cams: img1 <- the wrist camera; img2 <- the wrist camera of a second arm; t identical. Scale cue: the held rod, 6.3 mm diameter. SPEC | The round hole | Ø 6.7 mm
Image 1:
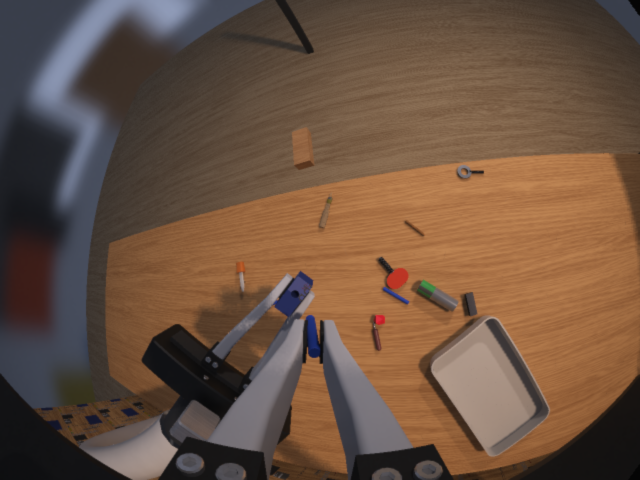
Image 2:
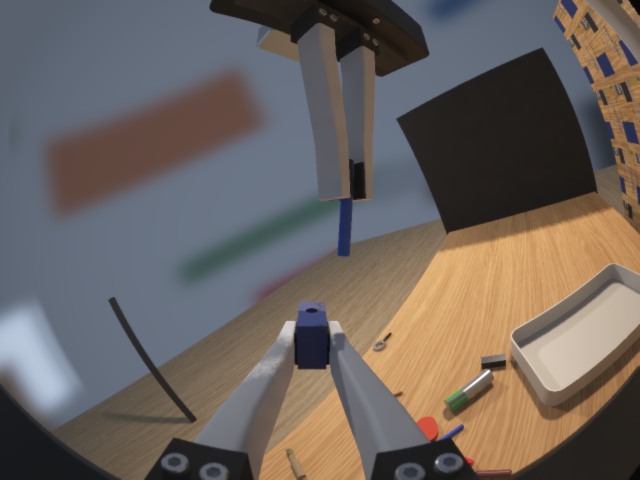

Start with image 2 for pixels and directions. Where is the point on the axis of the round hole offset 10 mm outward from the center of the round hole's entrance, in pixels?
(311, 292)
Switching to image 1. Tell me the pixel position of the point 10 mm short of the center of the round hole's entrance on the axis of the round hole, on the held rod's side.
(293, 297)
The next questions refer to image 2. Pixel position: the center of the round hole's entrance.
(311, 310)
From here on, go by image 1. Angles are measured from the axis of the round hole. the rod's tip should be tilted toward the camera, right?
yes
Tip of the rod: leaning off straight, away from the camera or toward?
Away
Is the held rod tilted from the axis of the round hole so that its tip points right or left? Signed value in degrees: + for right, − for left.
-4
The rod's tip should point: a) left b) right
b
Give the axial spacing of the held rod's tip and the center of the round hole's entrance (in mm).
29.5 mm
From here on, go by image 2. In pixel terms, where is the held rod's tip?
(343, 255)
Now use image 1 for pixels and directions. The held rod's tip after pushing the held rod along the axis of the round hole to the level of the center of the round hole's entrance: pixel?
(311, 305)
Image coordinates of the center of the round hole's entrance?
(295, 294)
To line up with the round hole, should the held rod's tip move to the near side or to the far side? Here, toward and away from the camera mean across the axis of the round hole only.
near side
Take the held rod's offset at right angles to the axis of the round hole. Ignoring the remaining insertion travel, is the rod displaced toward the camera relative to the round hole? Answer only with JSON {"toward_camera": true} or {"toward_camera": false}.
{"toward_camera": false}
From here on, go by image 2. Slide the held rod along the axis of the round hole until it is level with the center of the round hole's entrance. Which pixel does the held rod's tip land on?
(341, 309)
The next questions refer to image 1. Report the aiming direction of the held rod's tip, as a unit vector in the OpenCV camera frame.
[-0.05, -0.04, 1.00]
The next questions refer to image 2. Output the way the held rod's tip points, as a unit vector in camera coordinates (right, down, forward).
[-0.05, 1.00, 0.05]
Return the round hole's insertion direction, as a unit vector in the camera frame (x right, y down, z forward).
[0.00, 0.99, 0.10]
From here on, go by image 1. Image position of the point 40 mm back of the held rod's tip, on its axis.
(313, 344)
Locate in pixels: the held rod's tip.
(310, 319)
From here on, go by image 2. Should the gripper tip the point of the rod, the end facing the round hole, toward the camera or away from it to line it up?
Away from it
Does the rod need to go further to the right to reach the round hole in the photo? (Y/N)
N
